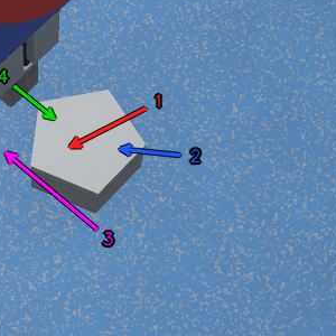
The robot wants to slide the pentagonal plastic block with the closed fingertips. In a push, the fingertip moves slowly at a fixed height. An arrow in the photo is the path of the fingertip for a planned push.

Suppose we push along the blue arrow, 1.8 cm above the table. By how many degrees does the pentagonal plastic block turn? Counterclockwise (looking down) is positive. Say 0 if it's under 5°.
0
